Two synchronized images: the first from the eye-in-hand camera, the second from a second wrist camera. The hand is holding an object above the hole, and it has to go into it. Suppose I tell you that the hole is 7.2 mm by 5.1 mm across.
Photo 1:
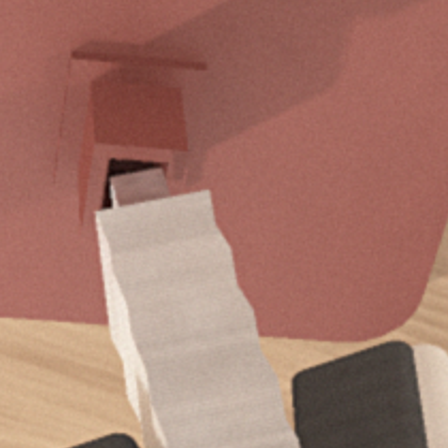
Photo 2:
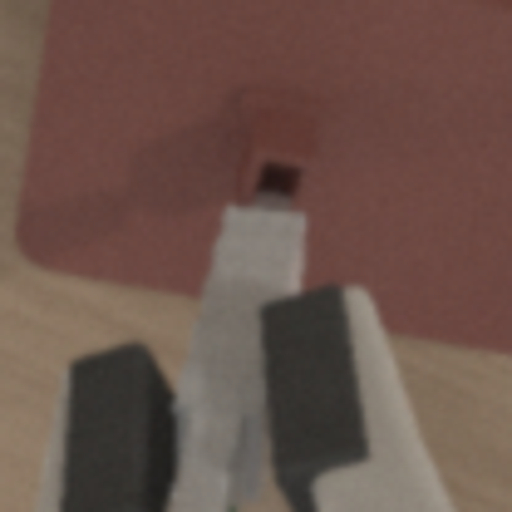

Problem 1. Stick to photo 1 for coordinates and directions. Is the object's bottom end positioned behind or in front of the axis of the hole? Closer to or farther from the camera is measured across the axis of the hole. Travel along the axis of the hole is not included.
In front
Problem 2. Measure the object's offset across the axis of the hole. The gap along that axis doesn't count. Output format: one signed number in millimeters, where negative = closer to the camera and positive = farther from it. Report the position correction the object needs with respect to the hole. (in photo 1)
1.8
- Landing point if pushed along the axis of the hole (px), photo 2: (273, 199)
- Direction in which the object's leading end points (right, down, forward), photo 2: [0.22, -0.62, 0.75]
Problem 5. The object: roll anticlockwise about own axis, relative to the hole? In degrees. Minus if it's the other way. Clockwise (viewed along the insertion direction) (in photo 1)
13
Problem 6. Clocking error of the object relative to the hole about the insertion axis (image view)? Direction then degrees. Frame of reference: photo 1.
CCW 13 deg
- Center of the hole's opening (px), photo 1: (133, 195)
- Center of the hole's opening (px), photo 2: (276, 187)
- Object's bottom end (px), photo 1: (138, 201)
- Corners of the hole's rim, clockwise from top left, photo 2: (264, 160), (304, 168), (289, 213), (250, 206)
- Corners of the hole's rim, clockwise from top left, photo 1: (109, 158), (168, 163), (156, 230), (98, 225)
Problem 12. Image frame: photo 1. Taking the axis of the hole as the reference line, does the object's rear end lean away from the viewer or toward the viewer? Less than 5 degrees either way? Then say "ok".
ok
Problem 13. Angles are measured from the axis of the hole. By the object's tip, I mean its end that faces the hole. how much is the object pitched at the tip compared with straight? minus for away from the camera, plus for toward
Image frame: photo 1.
+2°
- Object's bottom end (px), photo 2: (273, 215)
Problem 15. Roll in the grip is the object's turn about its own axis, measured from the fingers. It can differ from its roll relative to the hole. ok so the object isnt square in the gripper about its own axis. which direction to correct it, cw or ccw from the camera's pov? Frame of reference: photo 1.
ccw
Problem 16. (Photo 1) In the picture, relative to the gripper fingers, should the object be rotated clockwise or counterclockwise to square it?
It should be rotated counterclockwise.
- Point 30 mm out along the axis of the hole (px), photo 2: (280, 355)
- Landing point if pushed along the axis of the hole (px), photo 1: (136, 177)
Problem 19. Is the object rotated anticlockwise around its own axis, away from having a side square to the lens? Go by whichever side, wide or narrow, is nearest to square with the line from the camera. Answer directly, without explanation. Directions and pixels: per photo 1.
No
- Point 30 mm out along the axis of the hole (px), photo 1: (152, 441)
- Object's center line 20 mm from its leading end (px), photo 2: (249, 319)
